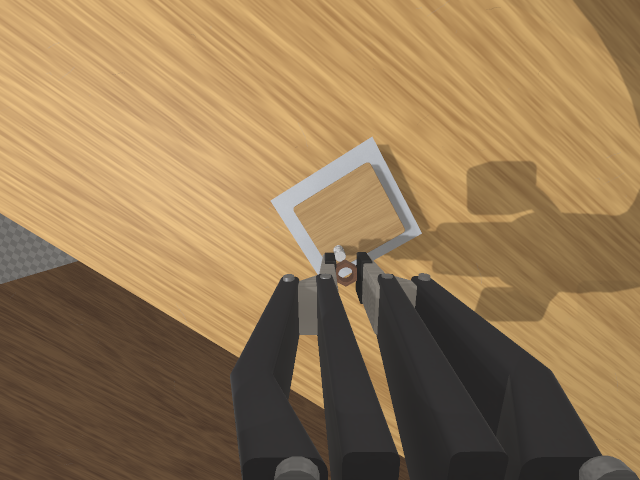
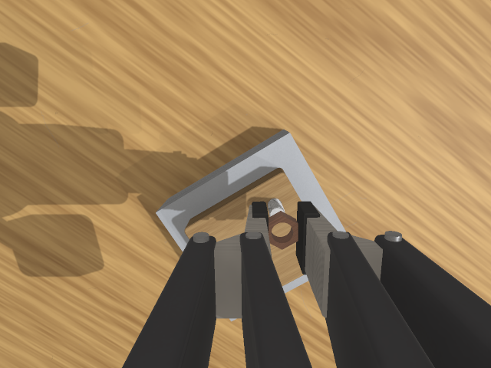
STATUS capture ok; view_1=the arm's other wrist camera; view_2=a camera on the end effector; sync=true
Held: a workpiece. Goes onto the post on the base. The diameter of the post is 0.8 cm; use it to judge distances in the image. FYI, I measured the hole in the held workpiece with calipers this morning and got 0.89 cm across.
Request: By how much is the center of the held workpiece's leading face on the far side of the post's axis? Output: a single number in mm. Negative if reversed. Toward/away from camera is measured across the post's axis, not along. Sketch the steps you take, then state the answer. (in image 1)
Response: Image 1: leading end at (344, 270), post at (340, 256)
Image 2: leading end at (280, 227), post at (277, 215)
Let g be the gap along the axis, d the offset away from image 1's camera, and s the offset to the right in image 1
s ≈ 0.2 mm
In image 1 it looks 8.9 mm out along the axis: 0.3 g + 0.95 d = 8.9
In image 2 it looks 5.2 mm out along the axis: 0.33 g - 0.94 d + 0.01 s = 5.2
Solving: g = 22.3 mm, d = 2.3 mm
=> +2.3

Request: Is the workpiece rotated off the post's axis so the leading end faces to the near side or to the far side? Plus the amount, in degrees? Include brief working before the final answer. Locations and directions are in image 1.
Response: Leading end at (344, 270)
10 mm back along its center line: (346, 277)
If it were straight, that would be at (346, 277)
The difference has a component of 0.0 px to the far side
At about 1.67 px/mm, that's 0.0 / 1.67 = 0.0 mm
Its tail end leans asin(0.0 / 10) = 0° that way
=> 0 degrees

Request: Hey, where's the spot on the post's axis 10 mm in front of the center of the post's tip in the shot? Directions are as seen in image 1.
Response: (341, 261)

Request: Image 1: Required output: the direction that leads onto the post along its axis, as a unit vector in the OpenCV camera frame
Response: [0.00, -0.22, 0.98]

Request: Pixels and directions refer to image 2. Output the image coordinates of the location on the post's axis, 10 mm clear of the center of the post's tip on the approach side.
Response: (279, 221)

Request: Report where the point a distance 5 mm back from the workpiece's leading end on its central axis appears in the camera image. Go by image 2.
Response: (281, 231)

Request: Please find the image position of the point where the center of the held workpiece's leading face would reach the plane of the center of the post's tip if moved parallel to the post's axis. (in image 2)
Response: (276, 211)

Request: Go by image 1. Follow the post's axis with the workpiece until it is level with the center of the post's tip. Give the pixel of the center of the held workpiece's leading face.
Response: (341, 259)

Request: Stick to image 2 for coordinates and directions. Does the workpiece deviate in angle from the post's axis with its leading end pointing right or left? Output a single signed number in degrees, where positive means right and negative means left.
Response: 0
